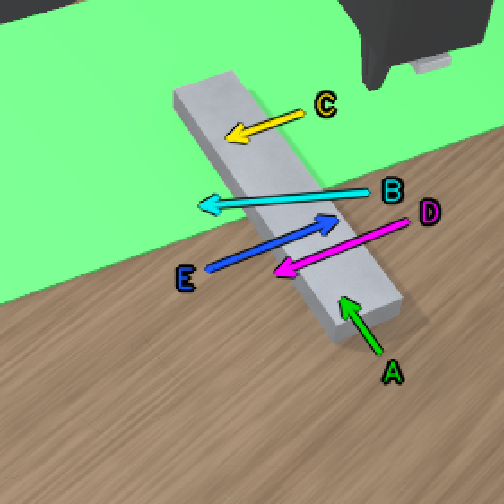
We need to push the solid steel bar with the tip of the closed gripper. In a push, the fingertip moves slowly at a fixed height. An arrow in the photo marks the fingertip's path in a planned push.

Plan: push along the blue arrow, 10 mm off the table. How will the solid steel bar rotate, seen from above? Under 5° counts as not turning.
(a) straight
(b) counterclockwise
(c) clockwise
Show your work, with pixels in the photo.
The push goes from (208, 269) to (334, 220).
In the photo, it goes mostly right.
The center of mass is at (278, 194).
The push's line passes below the center of mass.
Pushing right, below the center of mass, turns it counterclockwise.
Answer: b
